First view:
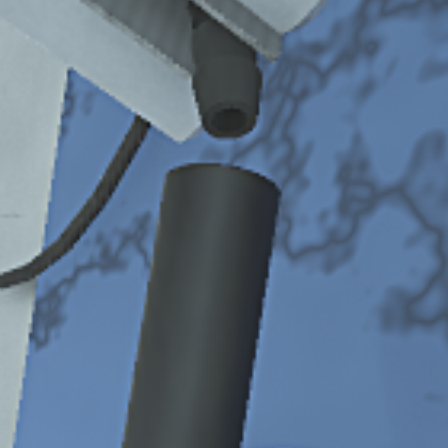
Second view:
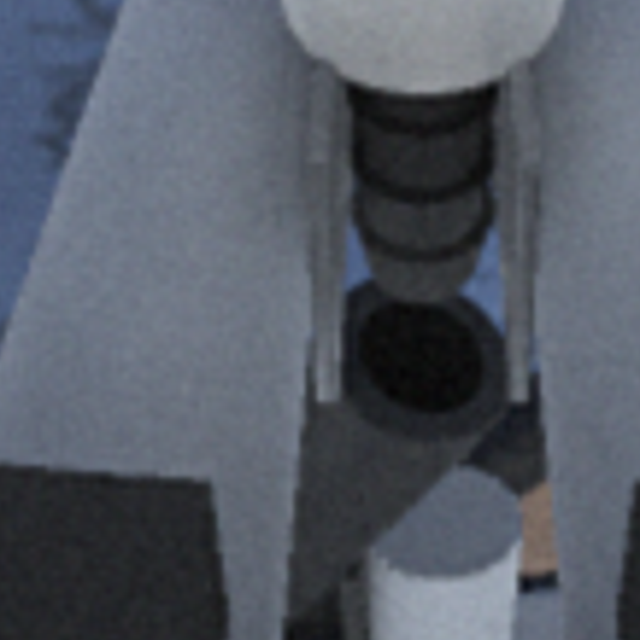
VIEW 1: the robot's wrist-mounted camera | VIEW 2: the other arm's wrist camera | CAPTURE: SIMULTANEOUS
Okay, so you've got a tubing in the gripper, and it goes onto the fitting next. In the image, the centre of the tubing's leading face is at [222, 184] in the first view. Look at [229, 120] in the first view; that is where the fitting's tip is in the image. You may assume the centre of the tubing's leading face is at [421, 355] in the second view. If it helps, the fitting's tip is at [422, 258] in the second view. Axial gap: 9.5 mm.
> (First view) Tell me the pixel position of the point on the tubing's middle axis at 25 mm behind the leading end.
[188, 403]
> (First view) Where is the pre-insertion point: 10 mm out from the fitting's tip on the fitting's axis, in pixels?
[234, 192]
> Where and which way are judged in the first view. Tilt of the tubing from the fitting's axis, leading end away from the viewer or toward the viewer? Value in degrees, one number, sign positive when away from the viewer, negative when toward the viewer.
-17
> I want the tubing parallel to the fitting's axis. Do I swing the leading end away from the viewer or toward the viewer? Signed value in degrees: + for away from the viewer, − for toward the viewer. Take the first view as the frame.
17
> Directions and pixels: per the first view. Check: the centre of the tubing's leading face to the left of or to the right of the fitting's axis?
left
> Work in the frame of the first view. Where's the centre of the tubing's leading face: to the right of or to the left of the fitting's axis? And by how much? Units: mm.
left, 1.2 mm
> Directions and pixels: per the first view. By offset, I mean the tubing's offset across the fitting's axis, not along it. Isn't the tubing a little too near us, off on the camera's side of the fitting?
Yes
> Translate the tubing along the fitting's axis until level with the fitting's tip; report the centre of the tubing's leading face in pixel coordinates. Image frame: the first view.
[218, 116]
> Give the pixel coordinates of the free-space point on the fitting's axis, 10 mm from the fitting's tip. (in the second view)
[422, 340]
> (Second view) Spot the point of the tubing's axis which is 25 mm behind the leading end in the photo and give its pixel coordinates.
[305, 494]
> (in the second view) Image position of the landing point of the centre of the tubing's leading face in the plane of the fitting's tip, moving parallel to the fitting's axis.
[421, 279]
